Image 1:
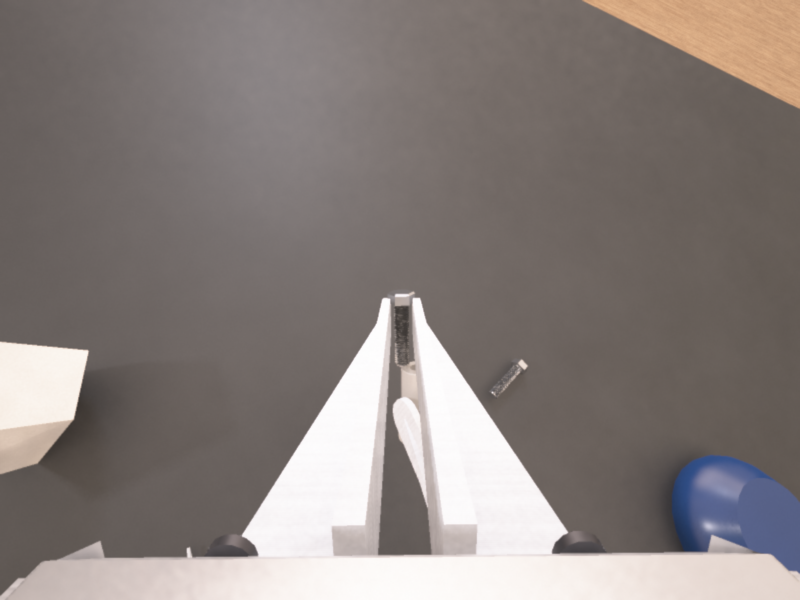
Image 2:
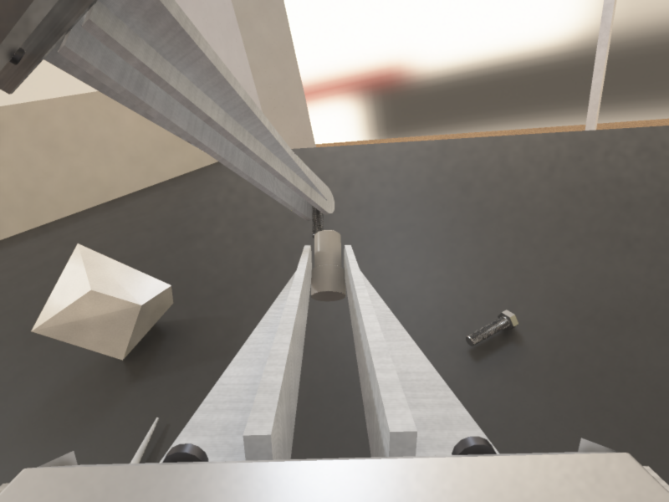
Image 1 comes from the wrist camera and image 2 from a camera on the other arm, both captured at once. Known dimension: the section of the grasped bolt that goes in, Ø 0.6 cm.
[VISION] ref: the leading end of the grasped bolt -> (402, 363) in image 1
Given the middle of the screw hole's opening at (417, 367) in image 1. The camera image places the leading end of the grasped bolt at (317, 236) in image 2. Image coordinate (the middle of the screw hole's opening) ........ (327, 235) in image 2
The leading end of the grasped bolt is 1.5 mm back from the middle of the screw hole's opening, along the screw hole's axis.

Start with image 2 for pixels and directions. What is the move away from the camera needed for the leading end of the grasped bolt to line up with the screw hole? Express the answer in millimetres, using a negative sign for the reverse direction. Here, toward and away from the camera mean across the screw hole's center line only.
-3.7
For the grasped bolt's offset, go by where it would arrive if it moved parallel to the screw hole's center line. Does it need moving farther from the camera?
No.
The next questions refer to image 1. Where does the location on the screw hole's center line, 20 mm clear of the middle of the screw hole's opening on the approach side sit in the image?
(417, 320)
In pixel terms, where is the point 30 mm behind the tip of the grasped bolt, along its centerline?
(401, 292)
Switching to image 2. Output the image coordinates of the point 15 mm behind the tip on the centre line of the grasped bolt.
(317, 211)
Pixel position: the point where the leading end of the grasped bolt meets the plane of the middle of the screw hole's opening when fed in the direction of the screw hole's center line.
(317, 239)
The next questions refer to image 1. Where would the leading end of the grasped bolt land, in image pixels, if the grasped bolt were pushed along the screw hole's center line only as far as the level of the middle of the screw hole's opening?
(402, 367)
